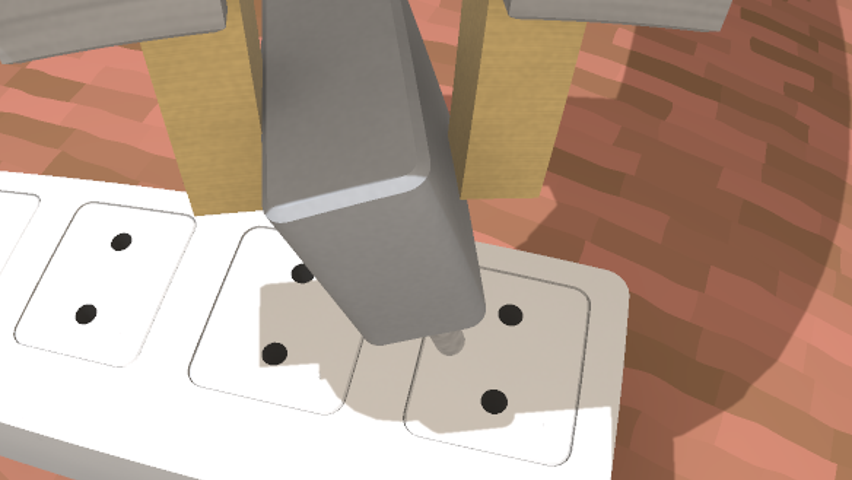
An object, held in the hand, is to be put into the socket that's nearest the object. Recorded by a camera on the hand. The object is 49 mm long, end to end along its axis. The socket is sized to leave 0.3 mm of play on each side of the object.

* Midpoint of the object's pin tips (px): [442, 285]
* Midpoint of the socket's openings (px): [502, 356]
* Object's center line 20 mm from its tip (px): [409, 216]
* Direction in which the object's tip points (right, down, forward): [0.33, 0.31, 0.89]
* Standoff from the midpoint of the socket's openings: 28.6 mm
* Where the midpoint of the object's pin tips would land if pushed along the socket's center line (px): [433, 371]
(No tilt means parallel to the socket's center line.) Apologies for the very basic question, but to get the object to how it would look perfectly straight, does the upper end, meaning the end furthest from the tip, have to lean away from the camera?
Yes
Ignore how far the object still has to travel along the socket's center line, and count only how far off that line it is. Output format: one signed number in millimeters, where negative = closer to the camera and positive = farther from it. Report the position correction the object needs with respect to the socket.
6.1
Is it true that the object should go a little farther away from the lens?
Yes
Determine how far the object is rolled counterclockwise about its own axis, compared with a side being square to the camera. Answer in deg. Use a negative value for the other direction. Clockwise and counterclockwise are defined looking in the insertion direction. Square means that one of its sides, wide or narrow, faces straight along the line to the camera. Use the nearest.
-15
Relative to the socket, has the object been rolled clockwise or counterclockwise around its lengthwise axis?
Counterclockwise
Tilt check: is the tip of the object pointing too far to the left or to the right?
right
